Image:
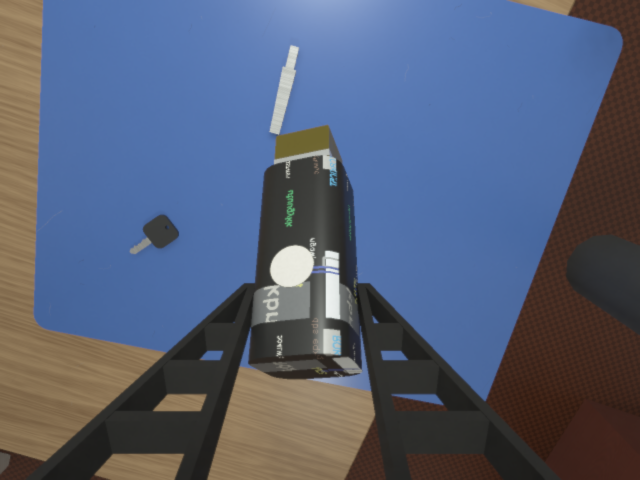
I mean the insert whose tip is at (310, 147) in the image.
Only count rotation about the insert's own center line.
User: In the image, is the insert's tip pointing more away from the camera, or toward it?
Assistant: Away
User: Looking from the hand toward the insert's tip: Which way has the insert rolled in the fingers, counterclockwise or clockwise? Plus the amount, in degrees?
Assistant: Counterclockwise, 17°
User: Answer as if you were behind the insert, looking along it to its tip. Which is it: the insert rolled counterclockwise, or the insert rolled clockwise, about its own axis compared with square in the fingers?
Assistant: Counterclockwise
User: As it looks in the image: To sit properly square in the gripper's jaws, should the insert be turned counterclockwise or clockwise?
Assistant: Clockwise
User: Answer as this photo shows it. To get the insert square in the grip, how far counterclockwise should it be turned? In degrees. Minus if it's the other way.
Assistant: -17
